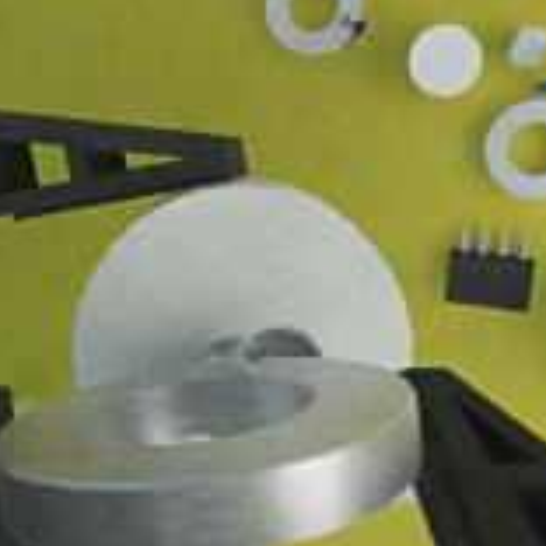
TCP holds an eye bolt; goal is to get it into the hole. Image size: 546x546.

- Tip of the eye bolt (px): (240, 374)
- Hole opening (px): (277, 371)
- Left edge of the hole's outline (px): (235, 374)
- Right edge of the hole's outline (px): (319, 368)
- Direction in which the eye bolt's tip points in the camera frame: [0.17, -0.07, 0.98]
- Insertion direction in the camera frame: [0.03, -0.11, 0.99]
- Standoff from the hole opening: 0.8 mm
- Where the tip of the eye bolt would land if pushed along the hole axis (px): (240, 372)
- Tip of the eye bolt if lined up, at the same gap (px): (278, 373)
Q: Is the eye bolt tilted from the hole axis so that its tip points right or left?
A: Right
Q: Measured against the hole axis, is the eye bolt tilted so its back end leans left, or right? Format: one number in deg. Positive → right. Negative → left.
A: -7.6
